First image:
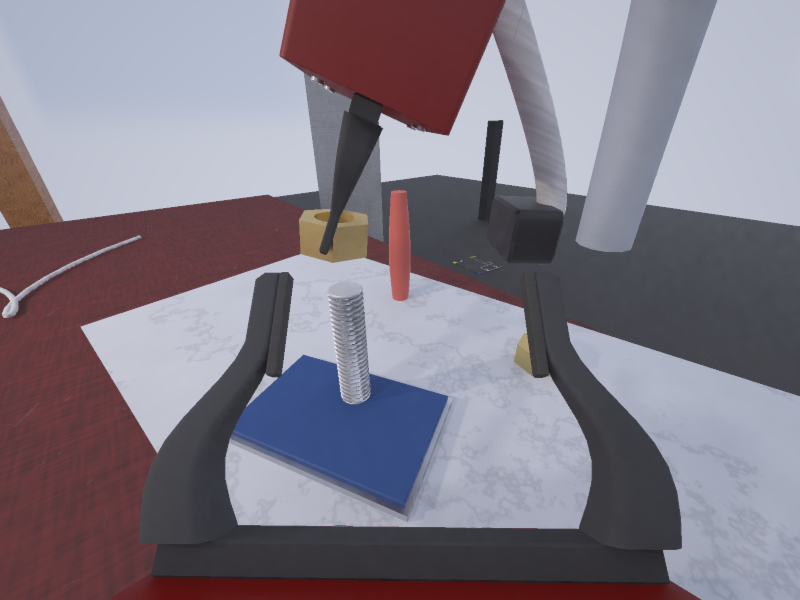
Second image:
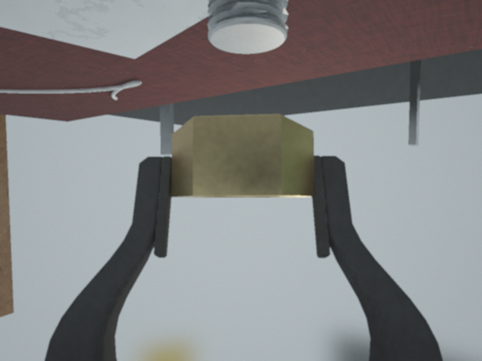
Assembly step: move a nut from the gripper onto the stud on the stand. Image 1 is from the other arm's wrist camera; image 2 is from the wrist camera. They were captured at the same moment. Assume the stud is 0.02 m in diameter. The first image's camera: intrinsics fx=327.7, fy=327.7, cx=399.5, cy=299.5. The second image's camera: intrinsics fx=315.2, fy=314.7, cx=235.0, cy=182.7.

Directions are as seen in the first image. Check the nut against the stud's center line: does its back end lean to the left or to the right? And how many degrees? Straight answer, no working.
right, 6°

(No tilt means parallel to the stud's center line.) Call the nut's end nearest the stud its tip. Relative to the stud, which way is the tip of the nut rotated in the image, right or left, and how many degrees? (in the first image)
Left, 6 degrees

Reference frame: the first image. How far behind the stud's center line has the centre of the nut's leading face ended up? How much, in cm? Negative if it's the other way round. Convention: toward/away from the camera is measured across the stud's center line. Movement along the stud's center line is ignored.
0.2

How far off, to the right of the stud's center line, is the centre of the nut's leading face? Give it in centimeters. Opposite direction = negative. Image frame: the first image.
-0.3

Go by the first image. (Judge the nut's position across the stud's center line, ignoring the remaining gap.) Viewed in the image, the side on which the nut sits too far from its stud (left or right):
Left
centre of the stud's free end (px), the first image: (345, 288)
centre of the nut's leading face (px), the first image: (335, 249)
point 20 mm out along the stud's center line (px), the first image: (341, 254)
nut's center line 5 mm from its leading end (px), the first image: (335, 240)
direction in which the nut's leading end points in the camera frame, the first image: [-0.10, 0.88, 0.47]
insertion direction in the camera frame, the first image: [0.01, 0.88, 0.48]
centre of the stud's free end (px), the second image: (247, 40)
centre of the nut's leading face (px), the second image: (241, 131)
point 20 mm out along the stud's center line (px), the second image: (247, 122)
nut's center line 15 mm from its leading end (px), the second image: (241, 189)
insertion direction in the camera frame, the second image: [0.00, -1.00, -0.05]
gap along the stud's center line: 2.2 cm
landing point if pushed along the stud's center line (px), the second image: (241, 45)
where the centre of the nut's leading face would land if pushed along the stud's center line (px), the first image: (339, 287)

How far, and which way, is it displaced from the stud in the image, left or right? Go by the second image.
2 mm left

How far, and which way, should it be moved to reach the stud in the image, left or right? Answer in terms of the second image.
2 mm right
